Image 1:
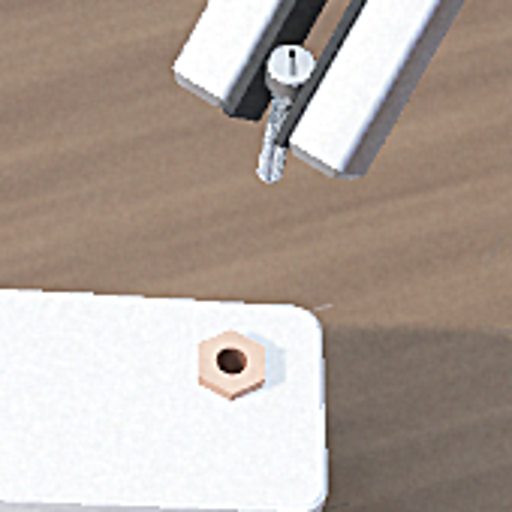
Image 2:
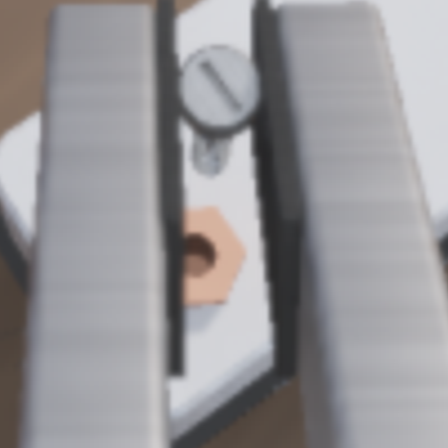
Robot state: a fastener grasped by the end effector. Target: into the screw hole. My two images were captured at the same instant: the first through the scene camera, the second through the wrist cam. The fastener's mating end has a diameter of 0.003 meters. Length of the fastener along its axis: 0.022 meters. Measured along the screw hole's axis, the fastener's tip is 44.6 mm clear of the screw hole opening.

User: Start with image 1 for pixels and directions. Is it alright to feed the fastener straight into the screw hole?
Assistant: Yes. It's lined up and straight, so push it straight in.
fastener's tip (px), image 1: (269, 173)
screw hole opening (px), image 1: (231, 361)
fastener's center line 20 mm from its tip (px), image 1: (290, 72)
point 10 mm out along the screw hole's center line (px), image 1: (239, 322)
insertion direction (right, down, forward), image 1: [-0.24, 0.44, 0.87]
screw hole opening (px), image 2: (195, 254)
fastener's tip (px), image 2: (209, 157)
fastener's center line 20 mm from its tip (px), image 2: (218, 92)
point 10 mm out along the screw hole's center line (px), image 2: (197, 237)
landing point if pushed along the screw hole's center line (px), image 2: (194, 255)
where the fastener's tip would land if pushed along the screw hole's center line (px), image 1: (232, 361)
